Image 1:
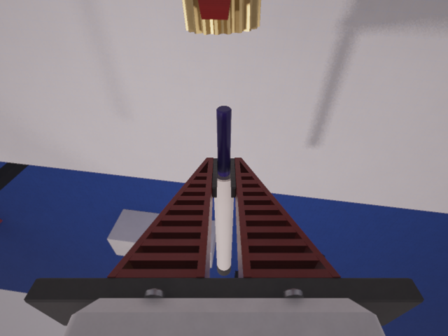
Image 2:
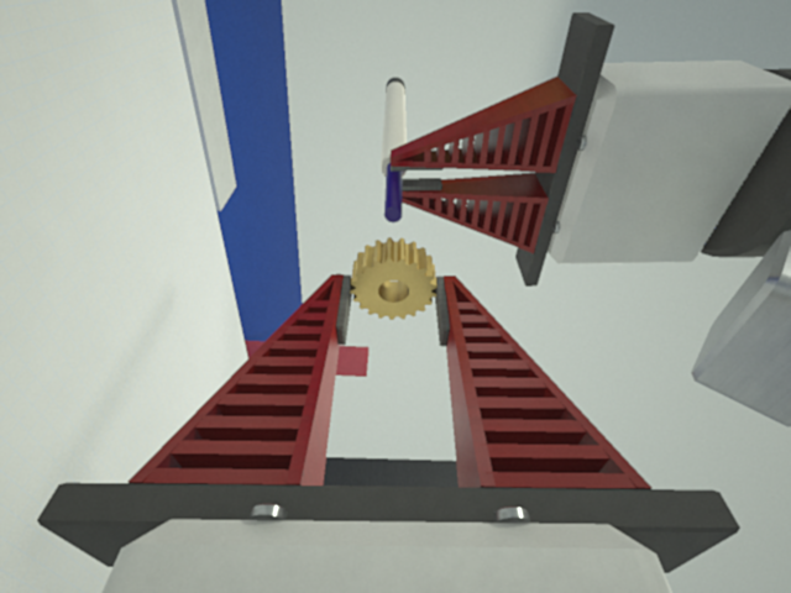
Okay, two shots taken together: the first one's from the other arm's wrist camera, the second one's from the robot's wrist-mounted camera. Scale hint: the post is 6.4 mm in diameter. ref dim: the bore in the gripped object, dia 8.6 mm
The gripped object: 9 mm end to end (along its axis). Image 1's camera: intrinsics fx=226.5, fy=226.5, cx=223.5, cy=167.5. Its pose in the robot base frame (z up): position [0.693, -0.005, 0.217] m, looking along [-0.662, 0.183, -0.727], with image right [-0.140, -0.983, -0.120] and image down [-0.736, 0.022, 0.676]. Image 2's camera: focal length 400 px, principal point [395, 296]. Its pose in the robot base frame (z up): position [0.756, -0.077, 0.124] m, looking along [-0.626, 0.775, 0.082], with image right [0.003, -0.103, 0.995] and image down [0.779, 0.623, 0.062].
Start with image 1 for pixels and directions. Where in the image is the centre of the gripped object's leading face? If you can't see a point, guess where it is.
[222, 26]
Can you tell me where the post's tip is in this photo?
[223, 108]
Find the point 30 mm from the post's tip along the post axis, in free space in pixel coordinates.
[223, 22]
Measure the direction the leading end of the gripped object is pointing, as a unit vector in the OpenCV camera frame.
[0.04, 0.75, 0.66]
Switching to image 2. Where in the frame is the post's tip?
[393, 215]
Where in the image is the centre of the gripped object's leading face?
[393, 270]
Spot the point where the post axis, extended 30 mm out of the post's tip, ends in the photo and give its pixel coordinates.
[392, 271]
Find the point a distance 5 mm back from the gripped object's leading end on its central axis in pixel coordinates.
[393, 282]
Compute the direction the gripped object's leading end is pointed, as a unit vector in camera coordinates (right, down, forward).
[0.01, -0.71, 0.70]
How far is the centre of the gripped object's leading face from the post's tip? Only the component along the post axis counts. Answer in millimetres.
29 mm
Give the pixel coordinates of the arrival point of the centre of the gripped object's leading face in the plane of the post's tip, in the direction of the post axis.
[394, 216]
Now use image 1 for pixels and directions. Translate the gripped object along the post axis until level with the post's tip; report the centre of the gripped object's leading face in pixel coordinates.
[223, 109]
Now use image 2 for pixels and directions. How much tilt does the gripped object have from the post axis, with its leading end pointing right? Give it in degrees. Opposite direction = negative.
0
